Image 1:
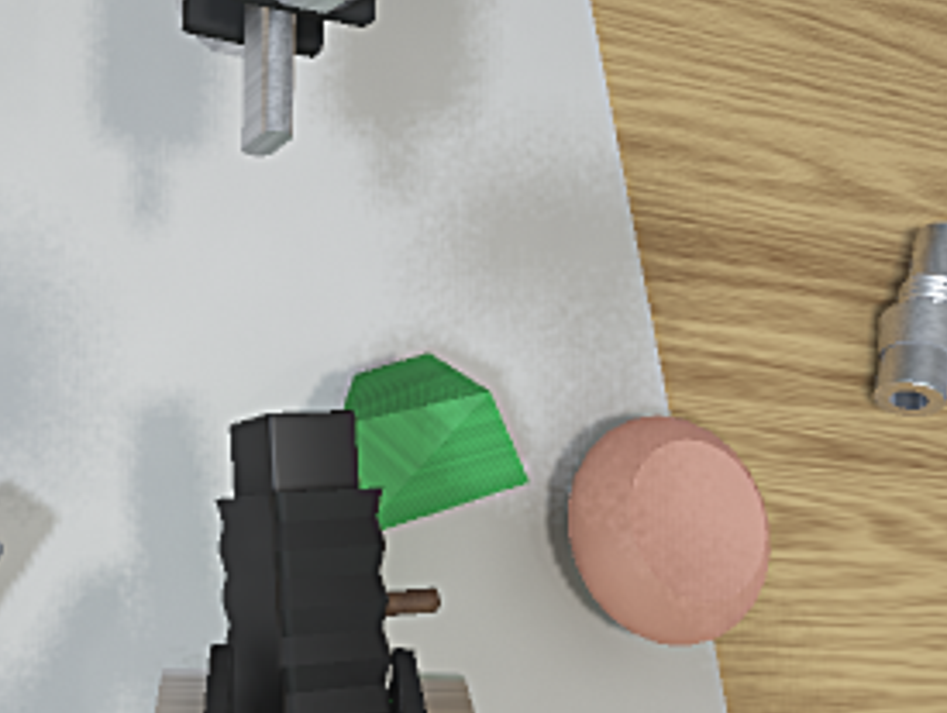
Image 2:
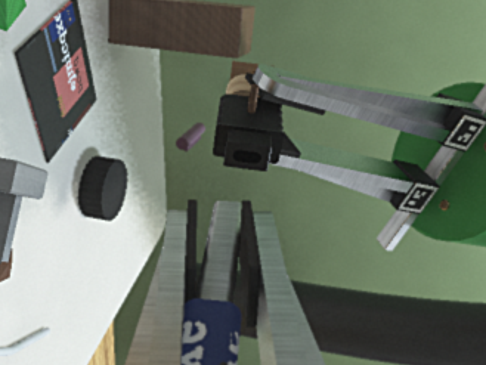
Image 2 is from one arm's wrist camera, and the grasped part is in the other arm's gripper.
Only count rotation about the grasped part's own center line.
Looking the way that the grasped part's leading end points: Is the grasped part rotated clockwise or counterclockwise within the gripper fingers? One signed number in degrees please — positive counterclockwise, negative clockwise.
-17
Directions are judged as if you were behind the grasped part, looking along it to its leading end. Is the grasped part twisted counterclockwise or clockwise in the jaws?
Clockwise
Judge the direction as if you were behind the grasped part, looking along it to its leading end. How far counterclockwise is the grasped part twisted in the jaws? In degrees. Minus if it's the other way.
-17
